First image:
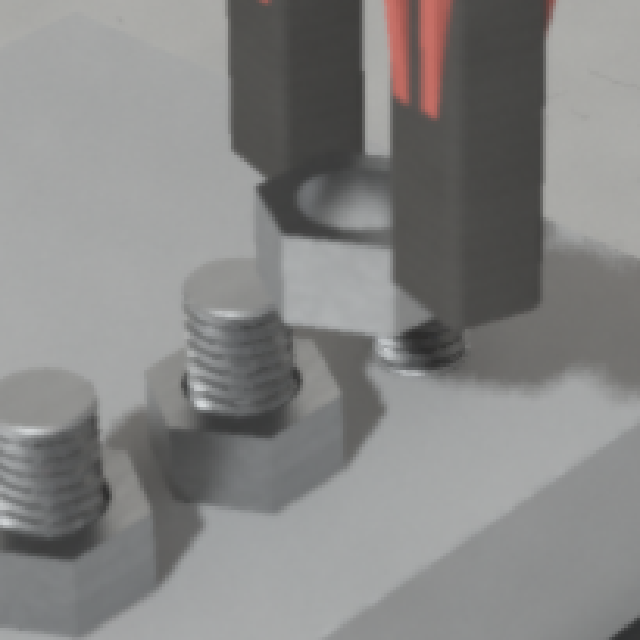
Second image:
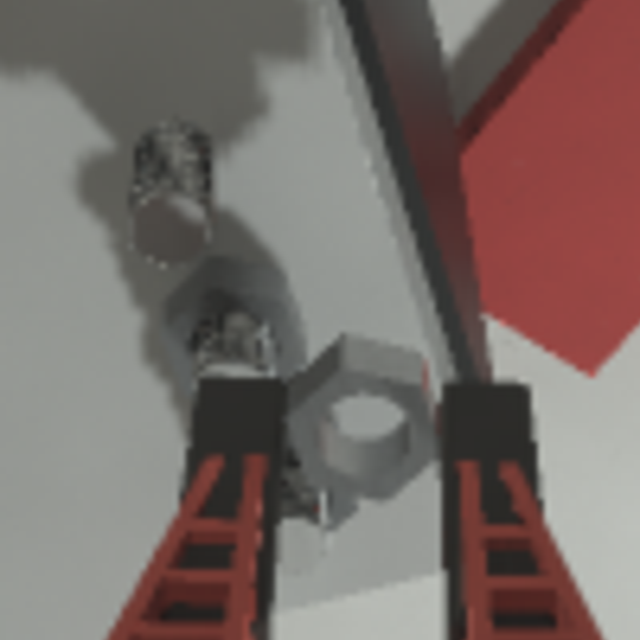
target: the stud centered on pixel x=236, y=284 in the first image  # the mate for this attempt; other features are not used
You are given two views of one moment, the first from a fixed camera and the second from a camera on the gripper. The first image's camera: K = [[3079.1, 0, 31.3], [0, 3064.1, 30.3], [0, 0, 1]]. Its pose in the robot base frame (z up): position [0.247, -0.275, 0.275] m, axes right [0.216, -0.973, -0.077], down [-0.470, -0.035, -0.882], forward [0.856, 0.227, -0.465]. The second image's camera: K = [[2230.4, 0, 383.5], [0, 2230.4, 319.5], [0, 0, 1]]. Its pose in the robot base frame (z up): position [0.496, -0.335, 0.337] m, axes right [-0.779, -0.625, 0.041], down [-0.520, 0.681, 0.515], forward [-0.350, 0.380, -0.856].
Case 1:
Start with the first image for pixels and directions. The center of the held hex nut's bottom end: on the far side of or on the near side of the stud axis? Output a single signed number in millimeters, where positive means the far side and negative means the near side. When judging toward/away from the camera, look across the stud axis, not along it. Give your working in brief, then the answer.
The first image: leading end at (362, 287), stud at (236, 284)
The second image: leading end at (365, 398), stud at (231, 395)
Let g be the gap along the axis, d the offset away from the first image's camera, and s the offset to the right in the first image
s ≈ 8.6 mm
In the first image it looks -0.6 mm out along the axis: 0.84 g + 0.54 d - 0.01 s = -0.6
In the second image it looks 12.4 mm across the axis (right is positive): -0.9 d + 0.43 s = 12.4
Solving: g = 5.6 mm, d = -9.7 mm
Answer: -9.7
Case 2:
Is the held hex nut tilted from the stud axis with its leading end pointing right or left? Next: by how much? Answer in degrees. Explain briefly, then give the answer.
Leading end at (362, 287)
10 mm back along its center line: (361, 155)
If it were straight, that would be at (358, 160)
The difference has a component of 3.5 px right
At about 15.27 px/mm, that's 3.5 / 15.27 = 0.2 mm
Its rear end leans asin(0.2 / 10) = 1° that way, so its leading end points left
Answer: 1° left
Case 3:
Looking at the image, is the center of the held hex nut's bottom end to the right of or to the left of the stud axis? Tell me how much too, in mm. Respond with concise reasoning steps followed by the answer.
Leading end at (362, 287), stud at (236, 284)
Gap along the axis ≈ 5.5 mm
Pushed straight on, it lands at (364, 355)
Its miss has a component of 124.7 px right
Scale that way ≈ 14.42 px/mm
Offset = 124.7 / 14.42 = 8.6 mm
Answer: 8.6 mm right
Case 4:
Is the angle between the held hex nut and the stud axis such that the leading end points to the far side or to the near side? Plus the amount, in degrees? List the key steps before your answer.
Leading end at (362, 287)
10 mm back along its center line: (361, 155)
If it were straight, that would be at (358, 160)
The difference has a component of 4.8 px to the far side
At about 7.67 px/mm, that's 4.8 / 7.67 = 0.6 mm
Its rear end leans asin(0.6 / 10) = 3° that way, so its leading end points to the near side
Answer: 3° to the near side
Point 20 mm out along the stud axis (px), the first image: (223, 37)
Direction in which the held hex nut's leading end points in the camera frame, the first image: [0.05, 0.91, 0.41]
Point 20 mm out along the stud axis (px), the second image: (228, 518)
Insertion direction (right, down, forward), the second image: [-0.04, -0.52, 0.86]
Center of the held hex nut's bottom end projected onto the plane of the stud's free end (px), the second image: (363, 367)
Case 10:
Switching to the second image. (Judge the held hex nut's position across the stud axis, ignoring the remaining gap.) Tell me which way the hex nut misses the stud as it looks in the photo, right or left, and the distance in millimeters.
Right, 12.6 millimeters
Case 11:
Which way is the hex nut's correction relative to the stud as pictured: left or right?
Left
